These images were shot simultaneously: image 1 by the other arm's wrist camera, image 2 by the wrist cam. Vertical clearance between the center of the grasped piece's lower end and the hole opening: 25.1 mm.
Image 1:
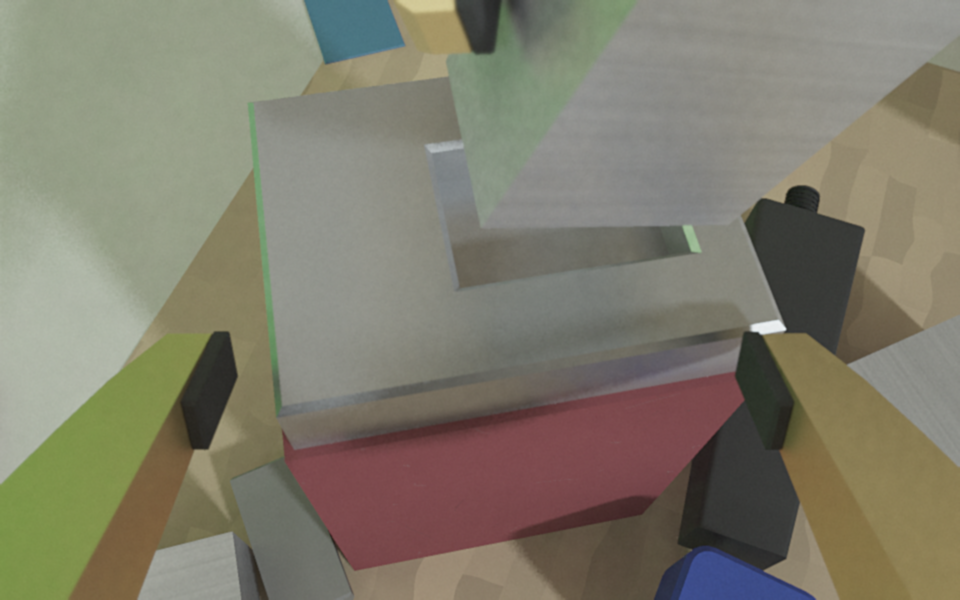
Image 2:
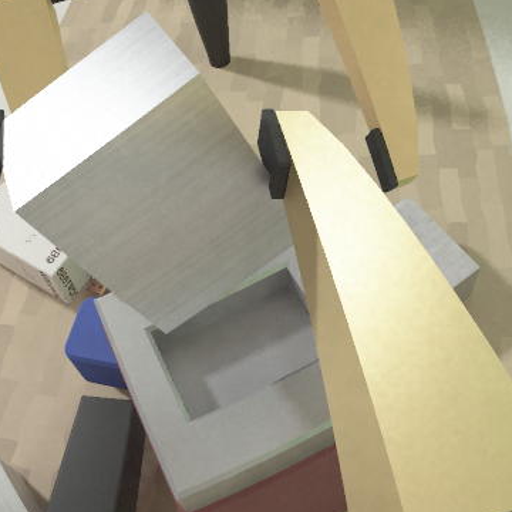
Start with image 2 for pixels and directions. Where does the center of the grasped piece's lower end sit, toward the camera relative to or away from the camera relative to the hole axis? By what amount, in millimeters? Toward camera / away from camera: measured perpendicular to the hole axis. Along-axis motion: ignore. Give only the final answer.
away, 9 mm
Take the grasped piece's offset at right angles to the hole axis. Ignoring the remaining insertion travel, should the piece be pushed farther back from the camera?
No.
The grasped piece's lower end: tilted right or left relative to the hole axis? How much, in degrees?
right, 17°
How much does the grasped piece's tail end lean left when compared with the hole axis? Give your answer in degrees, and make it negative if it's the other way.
17
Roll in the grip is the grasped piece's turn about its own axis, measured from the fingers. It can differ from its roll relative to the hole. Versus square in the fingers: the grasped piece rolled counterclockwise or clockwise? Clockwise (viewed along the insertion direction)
counterclockwise
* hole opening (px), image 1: [558, 197]
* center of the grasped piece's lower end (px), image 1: [590, 144]
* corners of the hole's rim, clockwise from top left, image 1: [431, 148], [646, 118], [693, 248], [459, 285]
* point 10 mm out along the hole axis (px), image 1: [566, 157]
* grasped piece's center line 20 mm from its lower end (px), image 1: [676, 35]
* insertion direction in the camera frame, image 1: [-0.03, 0.45, 0.89]
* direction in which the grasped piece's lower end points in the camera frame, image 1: [-0.32, 0.40, 0.86]
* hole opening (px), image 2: [241, 339]
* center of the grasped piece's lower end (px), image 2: [213, 246]
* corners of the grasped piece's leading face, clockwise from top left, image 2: [130, 256], [256, 164], [309, 232], [166, 334]
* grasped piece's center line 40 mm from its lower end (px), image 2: [104, 126]
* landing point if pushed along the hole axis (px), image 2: [229, 306]
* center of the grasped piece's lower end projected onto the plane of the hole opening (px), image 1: [565, 249]
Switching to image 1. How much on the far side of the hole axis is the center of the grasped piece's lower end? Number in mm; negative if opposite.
-9
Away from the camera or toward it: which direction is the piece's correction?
Away from the camera.
